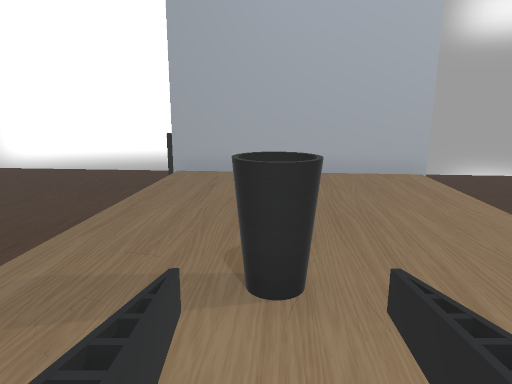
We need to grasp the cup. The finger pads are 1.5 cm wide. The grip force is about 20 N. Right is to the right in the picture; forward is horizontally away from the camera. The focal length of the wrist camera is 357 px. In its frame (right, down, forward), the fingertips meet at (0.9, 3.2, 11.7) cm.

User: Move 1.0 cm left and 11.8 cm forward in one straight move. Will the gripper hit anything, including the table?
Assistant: Yes.

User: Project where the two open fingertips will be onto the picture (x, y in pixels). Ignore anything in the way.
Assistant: (201, 202) and (306, 202)

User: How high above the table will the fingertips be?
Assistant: 6.4 cm

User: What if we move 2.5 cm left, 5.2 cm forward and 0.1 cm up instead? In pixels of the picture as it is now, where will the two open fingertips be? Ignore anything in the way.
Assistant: (149, 233) and (295, 233)

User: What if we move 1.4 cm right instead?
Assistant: (222, 290) and (430, 290)

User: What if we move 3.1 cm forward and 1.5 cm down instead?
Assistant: (196, 288) and (359, 288)
